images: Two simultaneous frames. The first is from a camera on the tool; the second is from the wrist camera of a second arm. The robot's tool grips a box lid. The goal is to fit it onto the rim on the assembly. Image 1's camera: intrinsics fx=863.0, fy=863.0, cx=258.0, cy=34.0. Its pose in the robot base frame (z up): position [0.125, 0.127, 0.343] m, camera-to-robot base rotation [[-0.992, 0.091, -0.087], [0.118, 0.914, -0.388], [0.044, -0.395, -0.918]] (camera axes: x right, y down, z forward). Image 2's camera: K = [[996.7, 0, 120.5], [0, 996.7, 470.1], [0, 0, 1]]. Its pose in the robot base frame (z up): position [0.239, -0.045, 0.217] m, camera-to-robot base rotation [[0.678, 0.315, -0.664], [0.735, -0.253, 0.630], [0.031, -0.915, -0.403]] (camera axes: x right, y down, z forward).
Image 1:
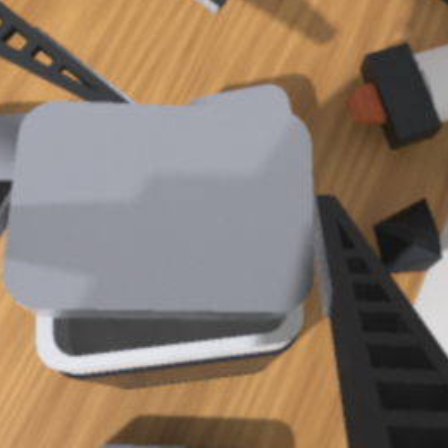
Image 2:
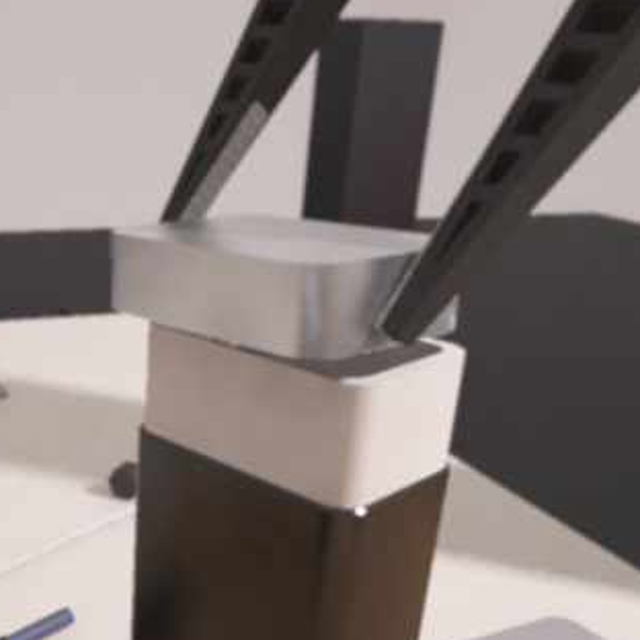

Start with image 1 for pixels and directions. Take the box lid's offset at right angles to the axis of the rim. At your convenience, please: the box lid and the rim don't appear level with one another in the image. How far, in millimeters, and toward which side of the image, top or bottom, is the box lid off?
Toward the top, 8.1 mm
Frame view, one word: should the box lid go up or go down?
down
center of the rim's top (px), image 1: [167, 264]
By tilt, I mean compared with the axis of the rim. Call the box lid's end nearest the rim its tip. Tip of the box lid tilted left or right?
Left
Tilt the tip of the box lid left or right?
Right
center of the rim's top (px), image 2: [300, 334]
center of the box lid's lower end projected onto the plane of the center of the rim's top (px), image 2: [271, 341]
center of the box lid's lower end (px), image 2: [273, 317]
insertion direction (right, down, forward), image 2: [-0.03, 0.91, 0.40]
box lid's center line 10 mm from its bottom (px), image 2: [276, 260]
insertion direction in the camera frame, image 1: [-0.04, 0.39, 0.92]
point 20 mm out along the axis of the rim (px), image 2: [312, 223]
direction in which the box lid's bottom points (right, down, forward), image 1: [-0.11, 0.40, 0.91]
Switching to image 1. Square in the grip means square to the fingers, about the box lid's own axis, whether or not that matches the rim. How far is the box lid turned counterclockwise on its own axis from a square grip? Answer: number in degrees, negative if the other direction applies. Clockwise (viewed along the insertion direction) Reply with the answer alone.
2
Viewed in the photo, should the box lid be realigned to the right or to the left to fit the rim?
Right
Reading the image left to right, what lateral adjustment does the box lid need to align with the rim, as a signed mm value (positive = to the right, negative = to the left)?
+0.8 mm
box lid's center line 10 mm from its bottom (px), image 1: [164, 208]
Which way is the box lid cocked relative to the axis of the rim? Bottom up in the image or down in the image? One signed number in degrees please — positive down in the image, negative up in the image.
1
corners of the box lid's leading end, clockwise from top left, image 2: [99, 307], [247, 283], [470, 328], [311, 365]
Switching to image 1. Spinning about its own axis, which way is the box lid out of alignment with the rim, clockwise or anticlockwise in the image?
It's out clockwise.
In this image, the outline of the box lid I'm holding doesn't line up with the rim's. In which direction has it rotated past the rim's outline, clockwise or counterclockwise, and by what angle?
Clockwise, 7°.
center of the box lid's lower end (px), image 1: [163, 219]
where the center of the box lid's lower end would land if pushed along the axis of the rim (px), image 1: [164, 223]
